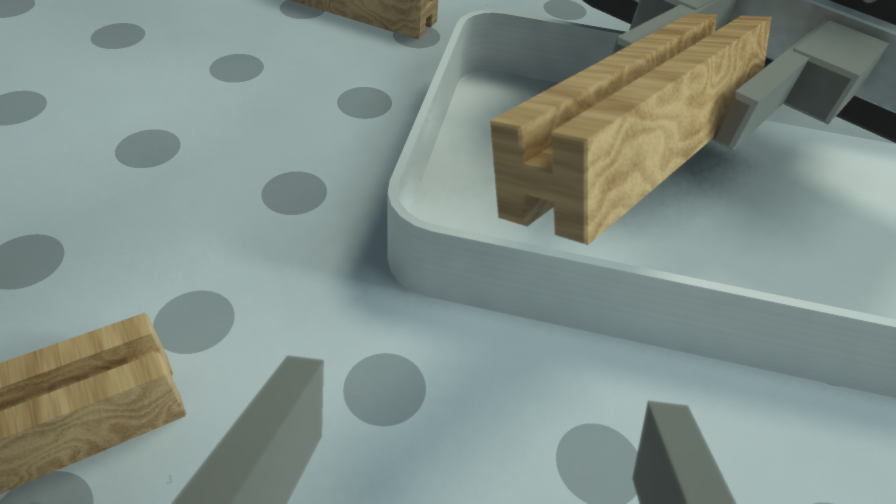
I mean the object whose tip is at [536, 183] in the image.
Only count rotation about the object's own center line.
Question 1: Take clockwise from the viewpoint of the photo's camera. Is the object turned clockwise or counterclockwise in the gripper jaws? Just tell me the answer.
Counterclockwise
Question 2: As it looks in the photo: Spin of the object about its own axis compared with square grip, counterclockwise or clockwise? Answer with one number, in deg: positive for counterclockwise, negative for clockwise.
19
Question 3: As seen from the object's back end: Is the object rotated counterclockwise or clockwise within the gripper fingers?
Clockwise
